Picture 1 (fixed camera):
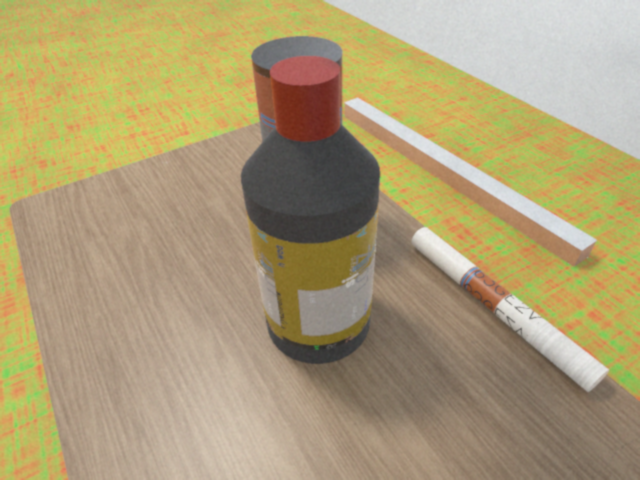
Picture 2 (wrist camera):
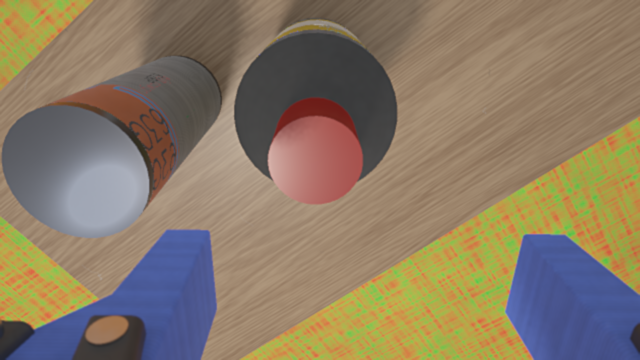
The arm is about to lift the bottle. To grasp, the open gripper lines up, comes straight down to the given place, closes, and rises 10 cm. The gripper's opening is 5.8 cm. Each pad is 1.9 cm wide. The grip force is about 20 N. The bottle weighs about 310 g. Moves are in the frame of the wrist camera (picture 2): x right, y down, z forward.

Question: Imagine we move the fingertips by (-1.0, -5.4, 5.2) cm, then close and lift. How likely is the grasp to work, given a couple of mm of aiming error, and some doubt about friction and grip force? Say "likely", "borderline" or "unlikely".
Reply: unlikely

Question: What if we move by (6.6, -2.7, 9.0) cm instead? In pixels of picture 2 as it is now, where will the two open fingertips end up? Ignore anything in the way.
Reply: (433, 156) and (576, 158)

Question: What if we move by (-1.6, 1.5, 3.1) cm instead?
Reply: (182, 302) and (400, 304)

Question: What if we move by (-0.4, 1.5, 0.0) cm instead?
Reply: (193, 352) and (493, 354)
